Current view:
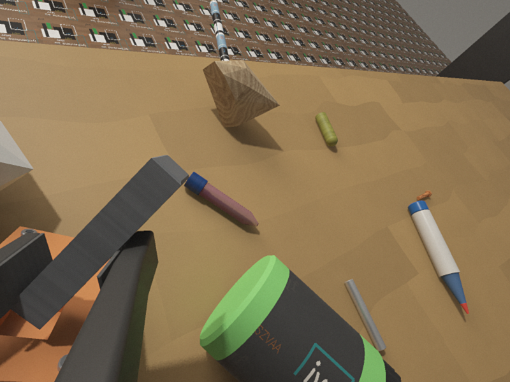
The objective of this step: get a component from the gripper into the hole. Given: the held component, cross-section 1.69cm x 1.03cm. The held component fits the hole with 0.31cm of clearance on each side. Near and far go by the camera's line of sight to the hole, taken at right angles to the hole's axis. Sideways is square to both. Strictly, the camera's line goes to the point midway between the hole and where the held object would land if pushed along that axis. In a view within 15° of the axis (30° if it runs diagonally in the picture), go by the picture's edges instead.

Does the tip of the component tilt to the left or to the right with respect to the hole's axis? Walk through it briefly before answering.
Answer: Tip at (41, 303)
50 mm back along its center line: (155, 186)
If it were straight, that would be at (80, 149)
The difference has a component of 79.8 px to the right
At about 3.94 px/mm, that's 79.8 / 3.94 = 20.3 mm
Its rear end leans asin(20.3 / 50) = 24° that way, so its tip points to the left
So: Left
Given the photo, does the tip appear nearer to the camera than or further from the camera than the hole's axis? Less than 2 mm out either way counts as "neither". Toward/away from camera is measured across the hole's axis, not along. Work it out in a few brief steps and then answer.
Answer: Tip at (41, 303), hole at (32, 308)
Gap along the axis ≈ 7.2 mm
Pushed straight in, it lands at (36, 322)
Its miss has a component of 14.9 px nearer to the camera
Scale that way ≈ 2.4 px/mm
Offset = 14.9 / 2.4 = 6.2 mm
So: Nearer
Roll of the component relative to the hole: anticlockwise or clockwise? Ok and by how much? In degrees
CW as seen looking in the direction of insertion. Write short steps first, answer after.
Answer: Across its tip, its midline runs from (29, 294) to (53, 312)
Matched to the hole, that would run from (27, 296) to (55, 310)
So it's rolled about 13° clockwise
So: Clockwise, 13°
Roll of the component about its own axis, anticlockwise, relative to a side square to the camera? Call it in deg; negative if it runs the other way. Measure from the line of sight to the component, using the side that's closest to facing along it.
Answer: -4
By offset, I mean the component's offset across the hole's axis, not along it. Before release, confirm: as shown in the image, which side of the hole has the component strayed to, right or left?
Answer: Right
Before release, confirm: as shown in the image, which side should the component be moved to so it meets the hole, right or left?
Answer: Left
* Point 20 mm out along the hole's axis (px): (45, 255)
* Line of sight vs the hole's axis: 49°
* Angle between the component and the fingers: 102°
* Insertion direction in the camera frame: [-0.37, 0.90, 0.23]
